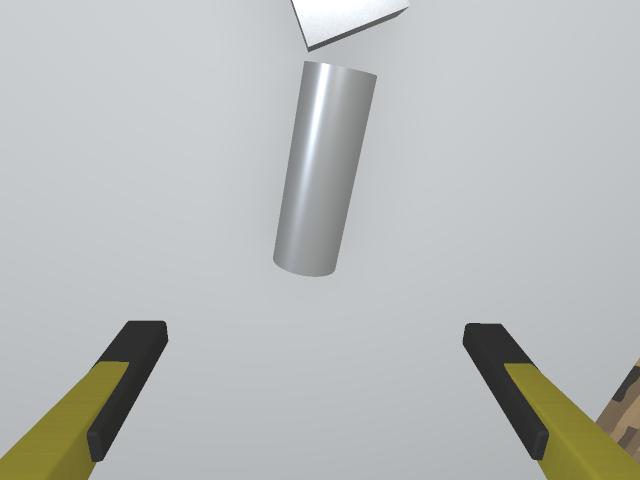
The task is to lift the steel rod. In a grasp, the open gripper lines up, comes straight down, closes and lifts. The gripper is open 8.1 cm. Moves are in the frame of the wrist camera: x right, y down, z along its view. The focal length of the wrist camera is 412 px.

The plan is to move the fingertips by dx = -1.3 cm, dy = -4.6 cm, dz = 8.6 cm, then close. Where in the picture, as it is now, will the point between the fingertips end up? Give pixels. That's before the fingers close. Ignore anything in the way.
(292, 197)

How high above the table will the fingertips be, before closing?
1.3 cm

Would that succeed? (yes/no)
yes

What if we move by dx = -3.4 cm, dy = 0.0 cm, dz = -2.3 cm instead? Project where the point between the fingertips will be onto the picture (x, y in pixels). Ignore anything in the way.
(161, 355)

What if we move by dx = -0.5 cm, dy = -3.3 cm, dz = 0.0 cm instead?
(299, 210)

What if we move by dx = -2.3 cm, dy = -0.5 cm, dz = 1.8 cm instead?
(244, 303)

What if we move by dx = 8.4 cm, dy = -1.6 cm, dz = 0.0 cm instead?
(622, 273)
